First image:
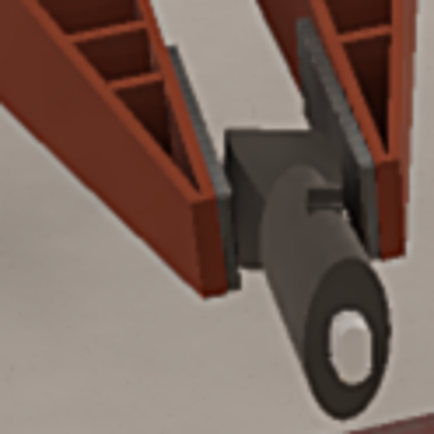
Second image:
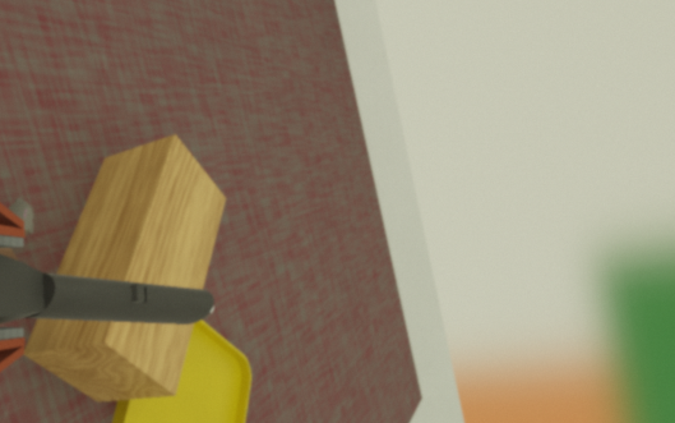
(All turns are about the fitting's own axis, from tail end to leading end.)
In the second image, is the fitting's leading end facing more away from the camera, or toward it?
Away
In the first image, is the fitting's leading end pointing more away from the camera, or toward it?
Toward
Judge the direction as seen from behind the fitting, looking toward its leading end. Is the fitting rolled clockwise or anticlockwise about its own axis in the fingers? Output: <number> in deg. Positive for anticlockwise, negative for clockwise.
13
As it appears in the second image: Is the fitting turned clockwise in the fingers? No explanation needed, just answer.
No
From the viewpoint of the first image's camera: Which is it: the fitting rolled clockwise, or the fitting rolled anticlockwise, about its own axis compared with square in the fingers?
Clockwise
